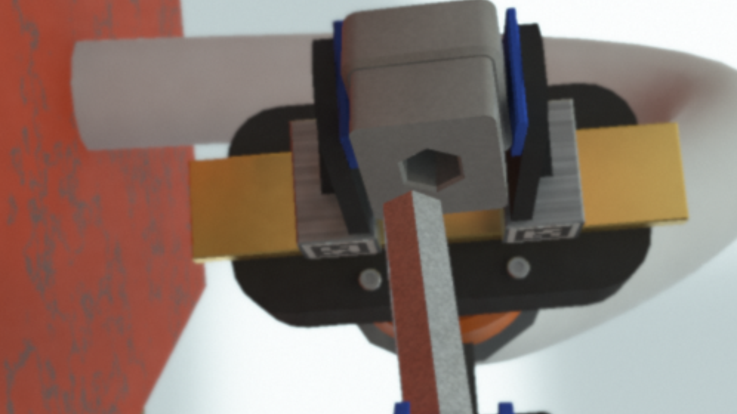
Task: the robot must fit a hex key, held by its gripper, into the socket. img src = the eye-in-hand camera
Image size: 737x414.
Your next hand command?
Swing the hex key's tail end 5° to the left and 9° away from the viewer, pivoting on its tip. Turn it 10° anticlockwise, as seen from its tail end. Shift the hex key 3.1 mm to the right and 13.6 mm away from the viewer. Then slide it straight in.
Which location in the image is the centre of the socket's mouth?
(431, 170)
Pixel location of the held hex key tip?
(411, 211)
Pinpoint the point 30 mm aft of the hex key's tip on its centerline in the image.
(433, 388)
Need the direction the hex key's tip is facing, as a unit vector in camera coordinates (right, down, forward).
[-0.12, -0.72, 0.68]
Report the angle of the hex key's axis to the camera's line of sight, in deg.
45°
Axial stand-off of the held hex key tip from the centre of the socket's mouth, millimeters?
17.5 mm
